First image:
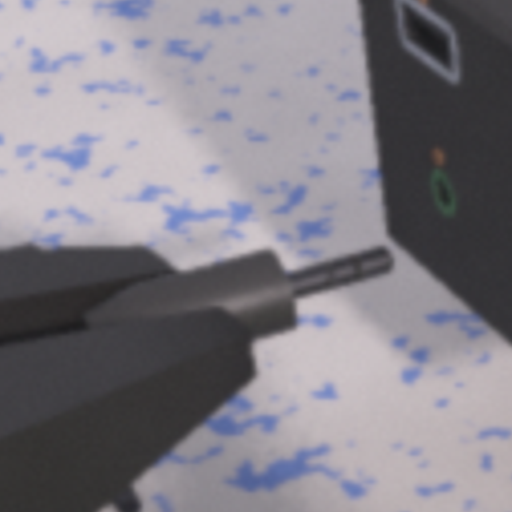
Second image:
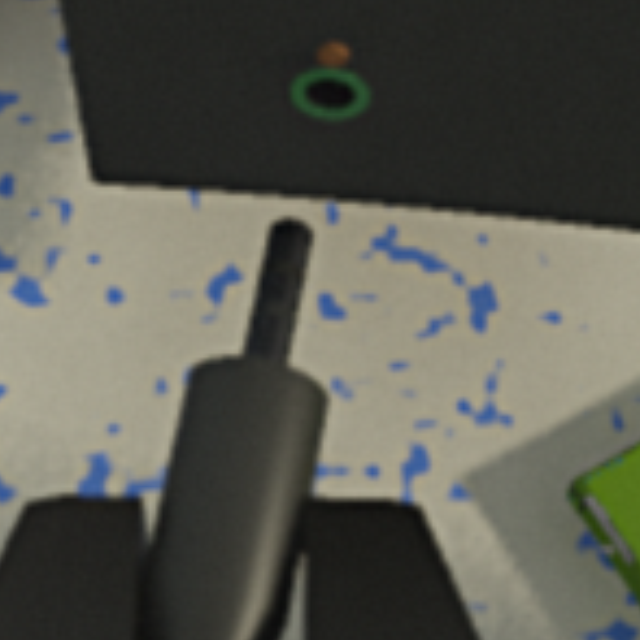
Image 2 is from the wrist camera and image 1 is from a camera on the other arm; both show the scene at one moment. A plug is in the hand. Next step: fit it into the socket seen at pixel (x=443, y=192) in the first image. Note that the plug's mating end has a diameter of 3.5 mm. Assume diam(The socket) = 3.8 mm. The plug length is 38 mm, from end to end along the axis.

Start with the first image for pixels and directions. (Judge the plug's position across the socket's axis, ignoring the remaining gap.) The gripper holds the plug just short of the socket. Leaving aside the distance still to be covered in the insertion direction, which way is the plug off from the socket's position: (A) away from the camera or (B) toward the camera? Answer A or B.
A
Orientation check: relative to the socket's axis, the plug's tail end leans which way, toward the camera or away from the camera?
Away
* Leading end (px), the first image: x=390, y=258
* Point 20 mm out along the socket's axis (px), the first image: x=291, y=239
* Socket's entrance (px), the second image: x=330, y=94
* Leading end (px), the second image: x=292, y=226
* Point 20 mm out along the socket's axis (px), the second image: x=309, y=328
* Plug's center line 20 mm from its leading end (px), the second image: x=242, y=466
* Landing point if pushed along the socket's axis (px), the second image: x=300, y=152
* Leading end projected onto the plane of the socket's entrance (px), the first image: x=441, y=242
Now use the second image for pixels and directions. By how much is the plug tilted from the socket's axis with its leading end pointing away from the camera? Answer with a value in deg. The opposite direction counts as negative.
-1.2
